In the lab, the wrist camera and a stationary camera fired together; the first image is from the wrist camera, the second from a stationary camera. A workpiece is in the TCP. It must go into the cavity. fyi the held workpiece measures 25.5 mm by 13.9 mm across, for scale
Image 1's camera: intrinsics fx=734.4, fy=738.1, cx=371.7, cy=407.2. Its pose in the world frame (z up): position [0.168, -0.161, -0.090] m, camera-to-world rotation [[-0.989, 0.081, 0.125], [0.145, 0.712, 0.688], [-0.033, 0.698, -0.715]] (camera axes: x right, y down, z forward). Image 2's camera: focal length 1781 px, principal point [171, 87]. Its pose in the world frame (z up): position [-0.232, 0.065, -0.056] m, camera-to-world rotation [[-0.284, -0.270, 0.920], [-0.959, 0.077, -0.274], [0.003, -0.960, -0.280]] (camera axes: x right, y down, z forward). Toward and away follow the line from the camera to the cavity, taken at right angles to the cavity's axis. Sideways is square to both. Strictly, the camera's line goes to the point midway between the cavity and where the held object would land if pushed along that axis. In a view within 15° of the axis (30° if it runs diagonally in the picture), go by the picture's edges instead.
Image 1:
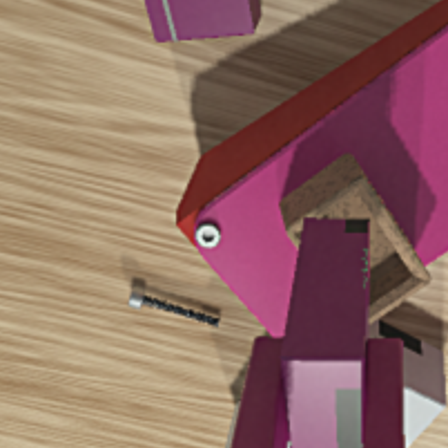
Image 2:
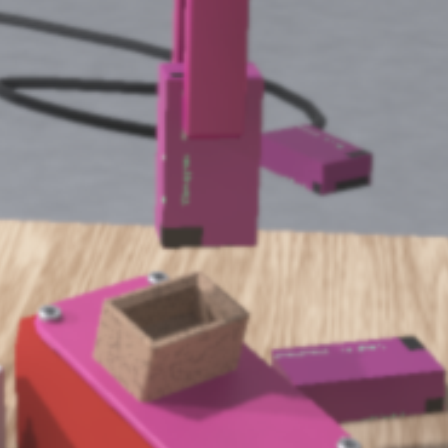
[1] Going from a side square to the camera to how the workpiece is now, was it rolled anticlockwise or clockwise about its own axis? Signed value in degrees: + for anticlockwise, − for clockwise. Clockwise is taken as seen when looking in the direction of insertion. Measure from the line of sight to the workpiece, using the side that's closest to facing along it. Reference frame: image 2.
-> 10

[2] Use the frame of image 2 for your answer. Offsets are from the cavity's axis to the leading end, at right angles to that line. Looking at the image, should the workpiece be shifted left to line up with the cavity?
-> Yes

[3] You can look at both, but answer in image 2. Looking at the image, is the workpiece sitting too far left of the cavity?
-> No

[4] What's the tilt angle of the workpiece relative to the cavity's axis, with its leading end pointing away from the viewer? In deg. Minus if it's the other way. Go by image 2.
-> -10

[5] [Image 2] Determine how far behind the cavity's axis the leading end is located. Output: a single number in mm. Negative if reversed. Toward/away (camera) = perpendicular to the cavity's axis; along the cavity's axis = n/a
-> 9.7

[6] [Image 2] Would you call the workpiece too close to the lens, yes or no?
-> No

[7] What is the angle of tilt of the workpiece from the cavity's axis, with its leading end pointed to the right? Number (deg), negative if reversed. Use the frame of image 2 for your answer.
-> 10

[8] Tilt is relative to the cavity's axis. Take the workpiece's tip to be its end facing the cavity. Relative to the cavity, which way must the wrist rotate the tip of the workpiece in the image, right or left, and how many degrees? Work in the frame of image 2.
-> Left, 10 degrees

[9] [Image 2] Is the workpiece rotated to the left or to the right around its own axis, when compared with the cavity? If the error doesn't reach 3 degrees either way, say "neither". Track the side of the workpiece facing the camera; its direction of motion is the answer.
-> Left

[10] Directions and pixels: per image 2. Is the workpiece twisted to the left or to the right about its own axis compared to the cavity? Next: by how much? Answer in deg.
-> 32 degrees left
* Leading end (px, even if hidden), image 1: [338, 268]
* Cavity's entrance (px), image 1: [362, 257]
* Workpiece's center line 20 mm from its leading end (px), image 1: [333, 322]
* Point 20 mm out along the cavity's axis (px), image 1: [378, 293]
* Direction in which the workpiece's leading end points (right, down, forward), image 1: [0.02, -0.68, 0.73]
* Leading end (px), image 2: [205, 238]
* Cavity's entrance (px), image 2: [177, 307]
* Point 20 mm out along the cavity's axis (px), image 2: [191, 245]
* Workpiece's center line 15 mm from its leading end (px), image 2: [207, 186]
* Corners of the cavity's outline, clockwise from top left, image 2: [120, 303], [197, 278], [234, 310], [156, 337]
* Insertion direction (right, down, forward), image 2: [-0.18, 0.86, 0.47]
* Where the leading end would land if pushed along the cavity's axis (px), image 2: [194, 289]
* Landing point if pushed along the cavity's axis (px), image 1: [327, 239]

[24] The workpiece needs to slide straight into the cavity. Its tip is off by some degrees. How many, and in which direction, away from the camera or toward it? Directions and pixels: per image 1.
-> 3 degrees, toward the camera.

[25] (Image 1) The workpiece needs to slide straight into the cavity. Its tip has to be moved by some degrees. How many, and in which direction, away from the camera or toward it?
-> 3 degrees, away from the camera.
